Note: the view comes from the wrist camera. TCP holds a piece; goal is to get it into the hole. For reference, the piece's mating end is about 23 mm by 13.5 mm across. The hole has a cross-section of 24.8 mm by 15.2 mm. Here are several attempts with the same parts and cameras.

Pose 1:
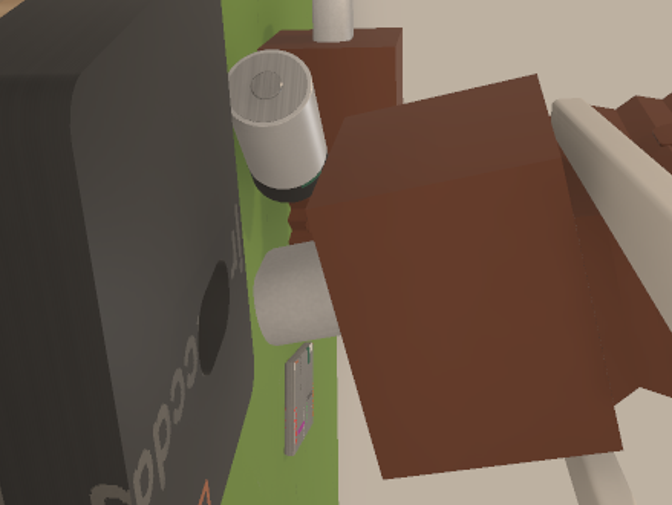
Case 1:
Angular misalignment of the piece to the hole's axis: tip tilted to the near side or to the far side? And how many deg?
far side, 7°
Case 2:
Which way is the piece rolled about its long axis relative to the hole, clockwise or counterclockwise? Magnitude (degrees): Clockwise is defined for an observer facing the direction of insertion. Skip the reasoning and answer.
clockwise, 7°
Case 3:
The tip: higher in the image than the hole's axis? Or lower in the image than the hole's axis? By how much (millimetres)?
higher, 3.7 mm
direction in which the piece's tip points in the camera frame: [-0.94, 0.21, 0.28]
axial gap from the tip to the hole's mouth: 8.8 mm

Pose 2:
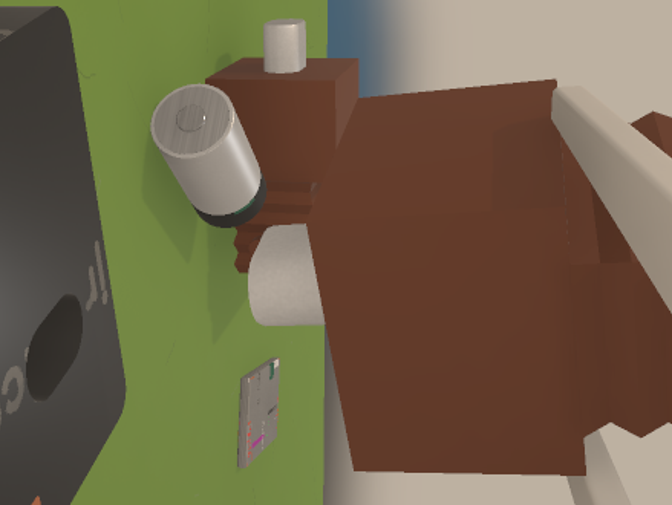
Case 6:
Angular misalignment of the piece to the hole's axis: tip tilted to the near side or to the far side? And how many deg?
far side, 4°
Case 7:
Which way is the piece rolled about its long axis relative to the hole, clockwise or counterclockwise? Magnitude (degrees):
0°
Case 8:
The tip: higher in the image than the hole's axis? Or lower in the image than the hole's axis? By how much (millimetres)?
higher, 16.3 mm
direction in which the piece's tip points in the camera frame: [-0.95, 0.07, 0.30]
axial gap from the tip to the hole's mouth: 40.0 mm

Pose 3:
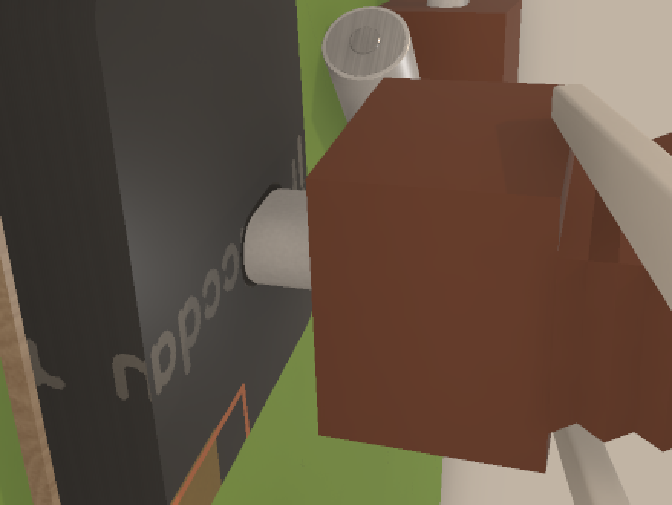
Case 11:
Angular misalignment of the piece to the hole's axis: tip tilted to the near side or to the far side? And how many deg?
0°
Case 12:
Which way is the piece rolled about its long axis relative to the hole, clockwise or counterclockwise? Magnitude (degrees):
clockwise, 2°
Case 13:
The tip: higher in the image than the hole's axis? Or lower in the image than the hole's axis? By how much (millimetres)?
lower, 0.2 mm
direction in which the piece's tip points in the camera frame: [-0.94, -0.07, 0.34]
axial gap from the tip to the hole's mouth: 0.2 mm

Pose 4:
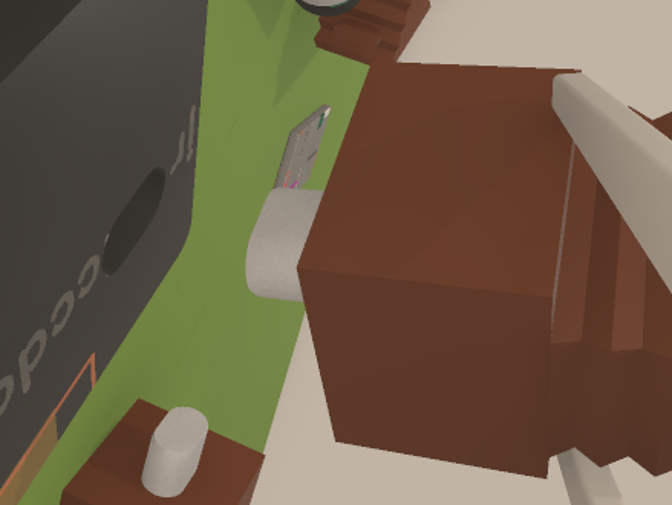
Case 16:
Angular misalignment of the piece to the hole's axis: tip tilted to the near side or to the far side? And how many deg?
far side, 9°
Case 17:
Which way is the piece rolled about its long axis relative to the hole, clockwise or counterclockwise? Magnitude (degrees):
counterclockwise, 1°
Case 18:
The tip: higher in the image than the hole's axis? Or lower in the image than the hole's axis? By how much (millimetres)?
higher, 5.6 mm
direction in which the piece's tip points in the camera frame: [-0.94, -0.08, 0.34]
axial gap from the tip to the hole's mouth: 23.4 mm

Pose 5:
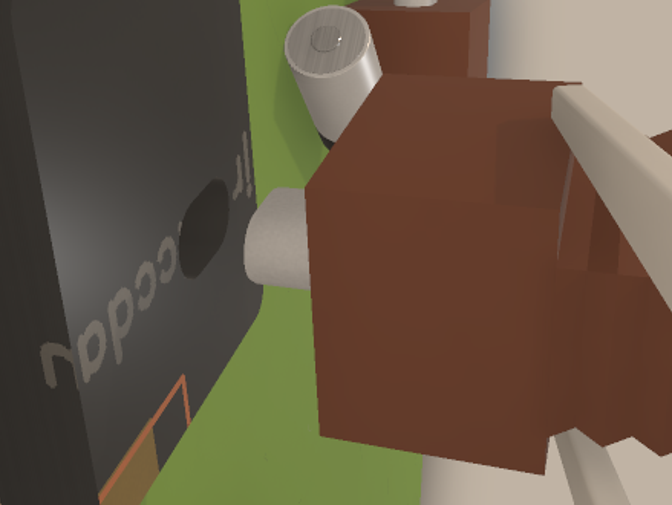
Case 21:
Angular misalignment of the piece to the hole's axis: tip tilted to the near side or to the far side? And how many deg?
0°
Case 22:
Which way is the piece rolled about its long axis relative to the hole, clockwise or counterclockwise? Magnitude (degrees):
0°
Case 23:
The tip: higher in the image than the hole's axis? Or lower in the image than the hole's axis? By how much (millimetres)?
0.0 mm
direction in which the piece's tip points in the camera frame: [-0.94, -0.08, 0.34]
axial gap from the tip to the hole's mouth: 12.0 mm

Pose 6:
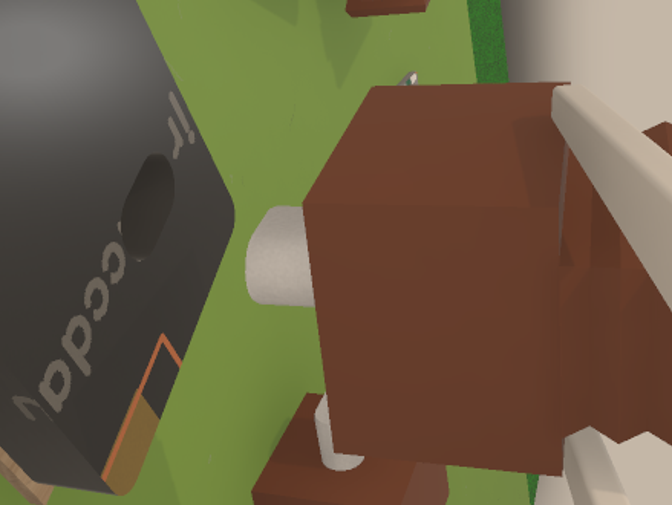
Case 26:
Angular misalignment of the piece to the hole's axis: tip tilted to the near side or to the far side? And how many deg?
near side, 5°
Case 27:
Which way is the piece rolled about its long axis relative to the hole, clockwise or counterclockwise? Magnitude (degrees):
clockwise, 22°
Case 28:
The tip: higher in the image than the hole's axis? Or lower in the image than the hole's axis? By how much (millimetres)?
lower, 8.9 mm
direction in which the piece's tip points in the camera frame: [-0.94, -0.01, 0.34]
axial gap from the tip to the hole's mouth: 30.1 mm

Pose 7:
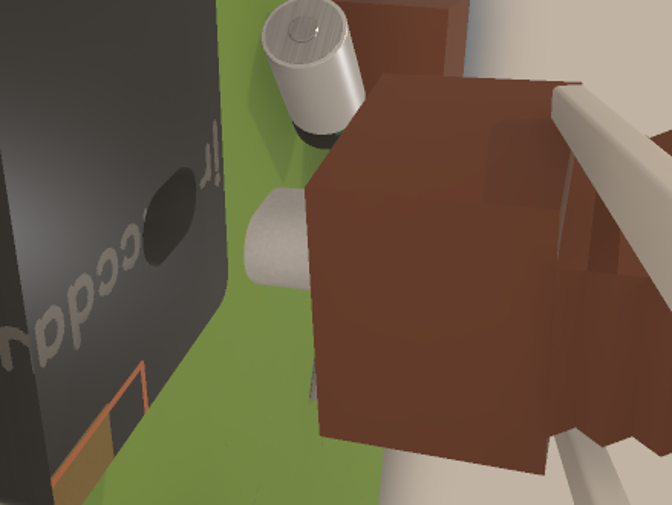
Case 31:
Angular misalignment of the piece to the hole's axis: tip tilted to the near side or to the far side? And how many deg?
far side, 2°
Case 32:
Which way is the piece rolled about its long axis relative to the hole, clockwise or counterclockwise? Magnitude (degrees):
0°
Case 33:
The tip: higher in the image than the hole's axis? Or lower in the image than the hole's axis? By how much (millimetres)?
lower, 0.8 mm
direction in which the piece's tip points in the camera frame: [-0.94, -0.08, 0.34]
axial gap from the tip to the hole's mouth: 18.4 mm

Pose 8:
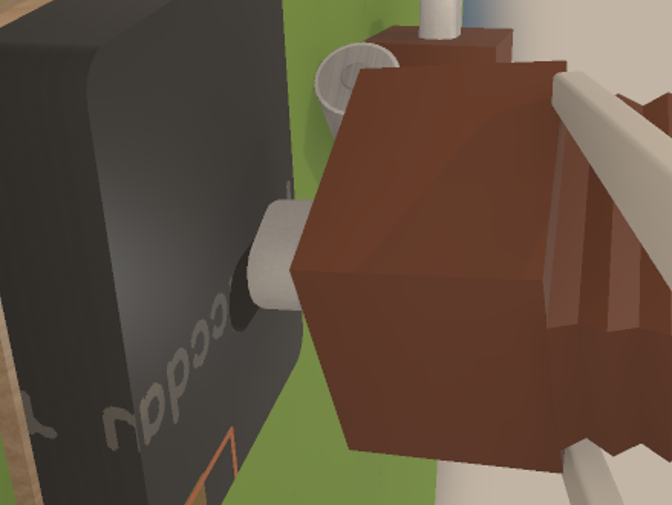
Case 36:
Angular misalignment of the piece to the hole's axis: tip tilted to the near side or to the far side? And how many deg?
far side, 3°
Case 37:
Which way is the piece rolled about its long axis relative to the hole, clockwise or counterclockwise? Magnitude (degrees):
counterclockwise, 17°
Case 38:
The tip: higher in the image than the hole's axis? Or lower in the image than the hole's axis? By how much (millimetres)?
higher, 5.3 mm
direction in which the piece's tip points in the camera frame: [-0.92, 0.00, 0.38]
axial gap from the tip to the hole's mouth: 3.4 mm
